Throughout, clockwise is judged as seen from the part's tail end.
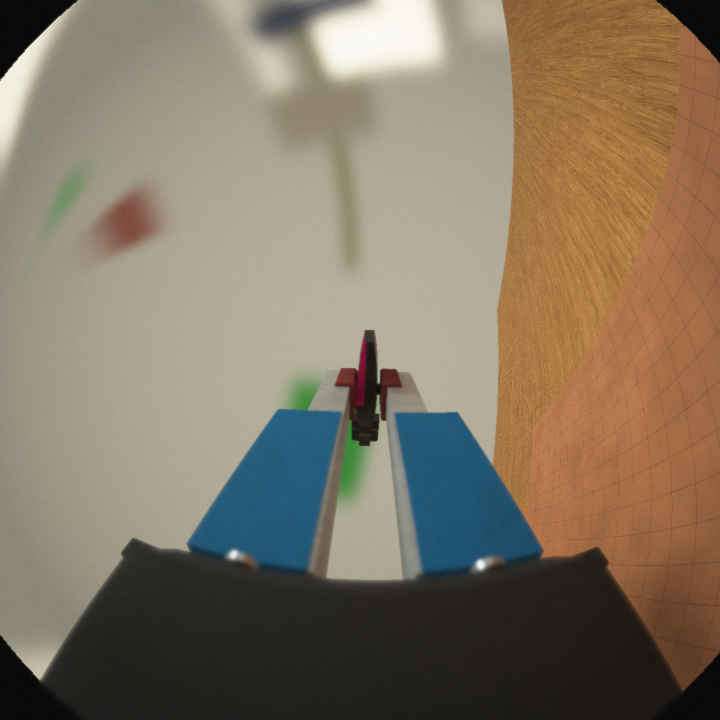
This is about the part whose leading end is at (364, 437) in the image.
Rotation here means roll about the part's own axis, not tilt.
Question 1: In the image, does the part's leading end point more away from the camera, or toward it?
away
